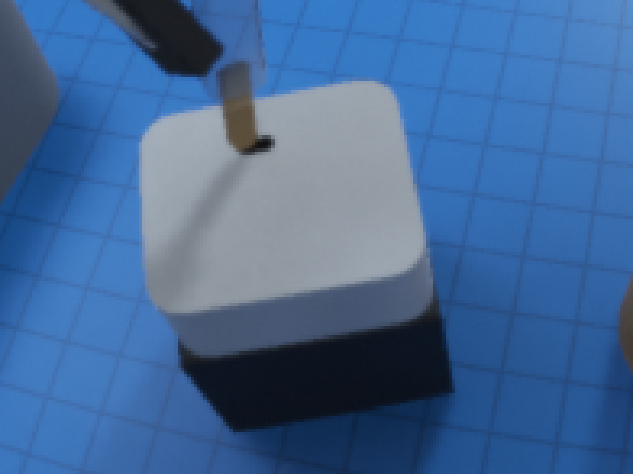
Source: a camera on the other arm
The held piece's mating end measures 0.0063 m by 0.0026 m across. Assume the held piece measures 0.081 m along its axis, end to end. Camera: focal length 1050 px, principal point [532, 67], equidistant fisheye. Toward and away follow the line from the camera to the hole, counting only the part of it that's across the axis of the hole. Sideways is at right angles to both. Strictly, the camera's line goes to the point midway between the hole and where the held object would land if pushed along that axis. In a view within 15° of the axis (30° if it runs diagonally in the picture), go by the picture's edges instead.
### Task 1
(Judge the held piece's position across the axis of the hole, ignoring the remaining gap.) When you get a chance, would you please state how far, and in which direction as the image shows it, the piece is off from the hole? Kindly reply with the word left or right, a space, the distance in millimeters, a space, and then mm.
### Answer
left 2.4 mm

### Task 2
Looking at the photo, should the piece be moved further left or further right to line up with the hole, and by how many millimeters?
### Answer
Further right, 2.4 mm

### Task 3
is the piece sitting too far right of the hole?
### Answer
no

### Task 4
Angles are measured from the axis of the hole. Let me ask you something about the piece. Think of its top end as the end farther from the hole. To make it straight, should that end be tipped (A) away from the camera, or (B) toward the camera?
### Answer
B

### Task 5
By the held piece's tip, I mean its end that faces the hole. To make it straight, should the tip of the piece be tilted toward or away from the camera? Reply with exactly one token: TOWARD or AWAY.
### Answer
AWAY

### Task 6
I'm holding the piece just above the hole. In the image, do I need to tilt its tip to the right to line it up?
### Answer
Yes

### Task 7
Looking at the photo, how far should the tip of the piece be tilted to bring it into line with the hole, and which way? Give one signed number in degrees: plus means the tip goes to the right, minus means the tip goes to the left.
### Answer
9°

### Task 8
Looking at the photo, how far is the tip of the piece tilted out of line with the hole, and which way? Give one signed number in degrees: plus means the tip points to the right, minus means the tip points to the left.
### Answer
-9°
